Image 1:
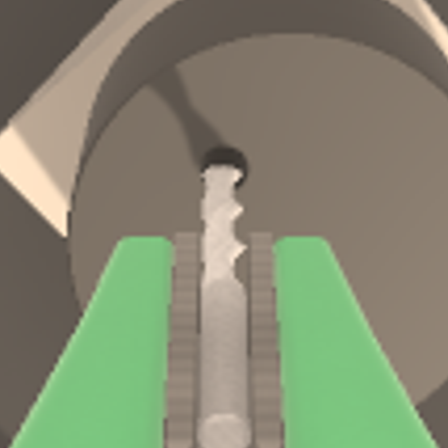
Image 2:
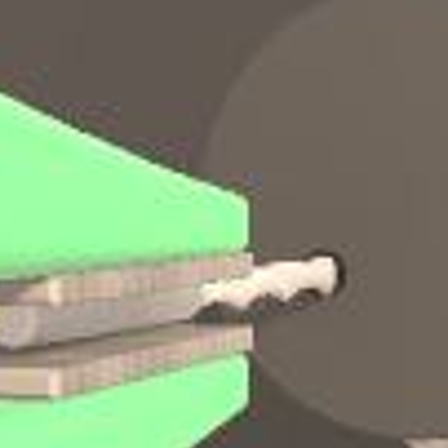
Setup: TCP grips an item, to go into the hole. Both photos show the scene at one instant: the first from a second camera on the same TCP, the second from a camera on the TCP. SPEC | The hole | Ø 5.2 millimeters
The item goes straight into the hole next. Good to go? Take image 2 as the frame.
Yes. It's lined up and straight, so push it straight in.
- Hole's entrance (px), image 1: [224, 169]
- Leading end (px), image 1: [222, 174]
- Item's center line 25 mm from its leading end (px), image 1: [223, 266]
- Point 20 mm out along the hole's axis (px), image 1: [224, 240]
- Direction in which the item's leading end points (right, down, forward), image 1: [-0.03, -0.50, 0.87]
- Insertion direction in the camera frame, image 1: [-0.03, -0.50, 0.87]
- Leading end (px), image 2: [327, 275]
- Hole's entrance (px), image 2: [323, 274]
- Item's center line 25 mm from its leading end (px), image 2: [218, 291]
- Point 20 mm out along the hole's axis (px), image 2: [238, 286]
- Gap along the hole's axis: 0 mm
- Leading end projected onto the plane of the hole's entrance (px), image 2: [327, 275]
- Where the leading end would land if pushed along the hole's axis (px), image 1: [222, 173]
